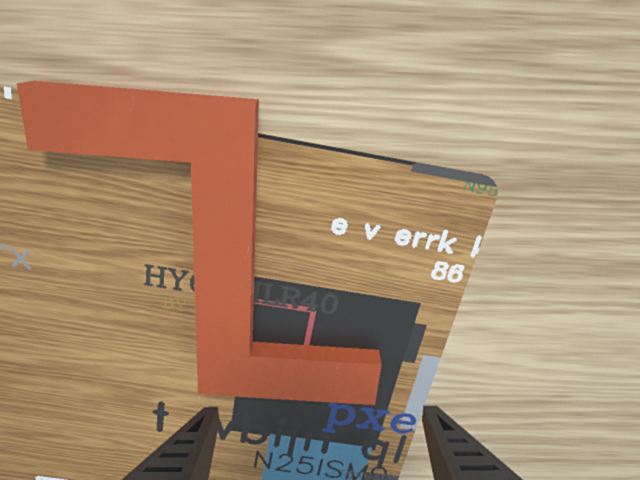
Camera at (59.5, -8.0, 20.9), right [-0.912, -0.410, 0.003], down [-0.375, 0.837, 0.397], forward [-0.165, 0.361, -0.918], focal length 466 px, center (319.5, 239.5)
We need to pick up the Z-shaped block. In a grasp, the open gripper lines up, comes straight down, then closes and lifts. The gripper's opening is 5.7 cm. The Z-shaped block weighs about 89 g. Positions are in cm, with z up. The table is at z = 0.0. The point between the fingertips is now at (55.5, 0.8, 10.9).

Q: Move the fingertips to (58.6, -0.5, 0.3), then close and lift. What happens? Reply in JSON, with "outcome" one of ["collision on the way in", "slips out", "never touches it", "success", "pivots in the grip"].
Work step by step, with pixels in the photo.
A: Open fingertips: (210, 205) and (331, 204)
Their height above the table: 0.3 cm
Way in: a finger hits the Z-shaped block at (197, 217).
Answer: {"outcome": "collision on the way in"}

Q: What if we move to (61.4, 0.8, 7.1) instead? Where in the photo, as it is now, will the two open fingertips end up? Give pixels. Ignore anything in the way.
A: (74, 274) and (245, 273)

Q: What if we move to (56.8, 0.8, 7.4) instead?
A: (203, 327) and (369, 326)

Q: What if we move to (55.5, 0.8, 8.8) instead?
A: (231, 366) and (409, 365)

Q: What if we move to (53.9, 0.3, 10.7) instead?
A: (279, 414) and (479, 413)

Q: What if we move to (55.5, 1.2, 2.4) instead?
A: (252, 281) and (379, 280)
